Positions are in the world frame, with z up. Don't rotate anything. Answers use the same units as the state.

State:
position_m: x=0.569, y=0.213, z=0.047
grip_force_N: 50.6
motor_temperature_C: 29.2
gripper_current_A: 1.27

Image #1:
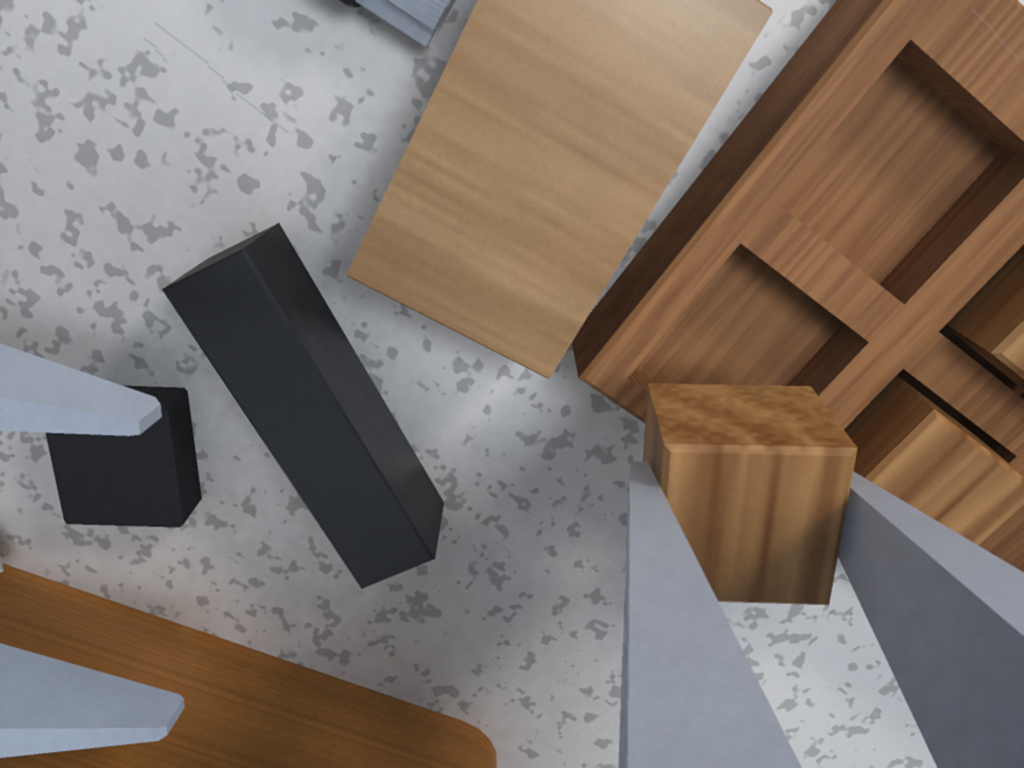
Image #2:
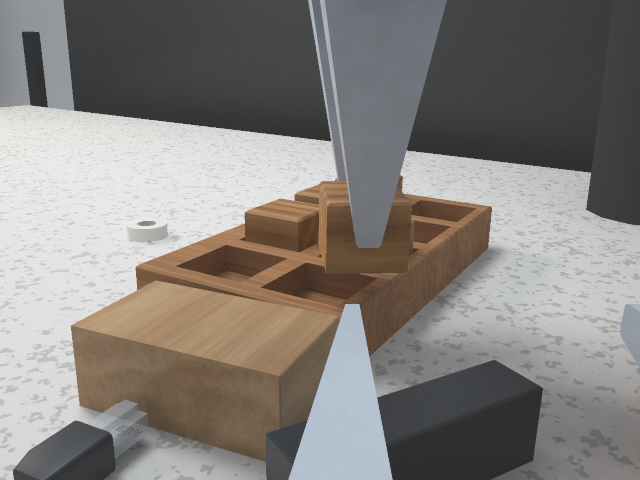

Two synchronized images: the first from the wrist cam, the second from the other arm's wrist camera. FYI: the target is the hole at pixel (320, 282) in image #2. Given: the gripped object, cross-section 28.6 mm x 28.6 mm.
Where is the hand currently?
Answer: x=0.569, y=0.213, z=0.047
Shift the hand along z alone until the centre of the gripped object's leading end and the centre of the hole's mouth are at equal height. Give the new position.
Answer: x=0.569, y=0.213, z=0.035
